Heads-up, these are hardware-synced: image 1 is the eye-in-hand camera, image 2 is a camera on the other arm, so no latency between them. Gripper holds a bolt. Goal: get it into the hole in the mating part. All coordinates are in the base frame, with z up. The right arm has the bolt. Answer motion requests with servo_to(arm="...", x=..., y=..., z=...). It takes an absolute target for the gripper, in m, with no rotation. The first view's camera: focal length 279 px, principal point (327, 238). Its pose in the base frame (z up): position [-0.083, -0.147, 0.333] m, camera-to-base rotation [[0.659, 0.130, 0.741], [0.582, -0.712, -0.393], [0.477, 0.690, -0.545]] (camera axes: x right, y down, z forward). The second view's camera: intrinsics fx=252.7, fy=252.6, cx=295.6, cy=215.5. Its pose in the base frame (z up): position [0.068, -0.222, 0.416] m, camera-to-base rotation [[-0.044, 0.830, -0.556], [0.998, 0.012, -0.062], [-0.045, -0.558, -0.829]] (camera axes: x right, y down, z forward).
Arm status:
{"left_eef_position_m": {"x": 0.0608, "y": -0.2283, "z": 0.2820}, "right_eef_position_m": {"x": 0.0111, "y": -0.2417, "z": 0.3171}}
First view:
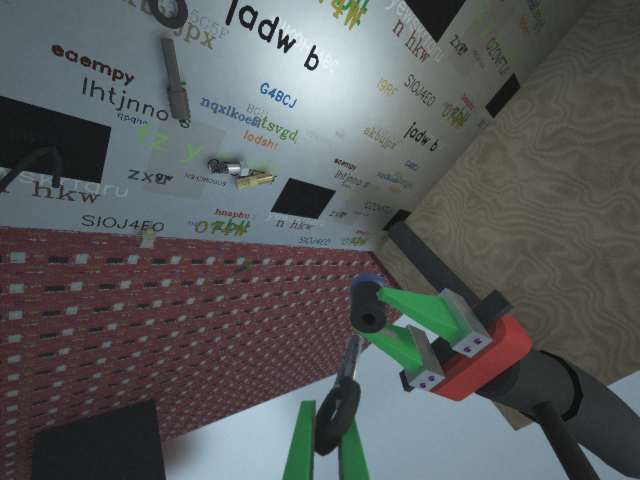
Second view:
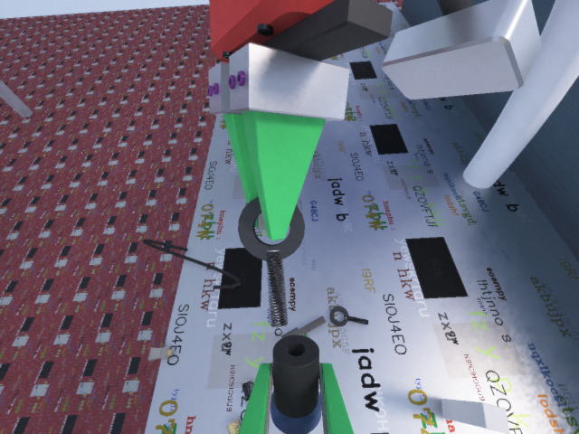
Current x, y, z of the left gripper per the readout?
{"x": 0.0608, "y": -0.2283, "z": 0.2820}
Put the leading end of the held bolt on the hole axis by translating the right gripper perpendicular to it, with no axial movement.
servo_to(arm="right", x=0.0124, y=-0.2342, z=0.3184)
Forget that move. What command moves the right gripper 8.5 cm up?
servo_to(arm="right", x=0.0111, y=-0.2417, z=0.4021)
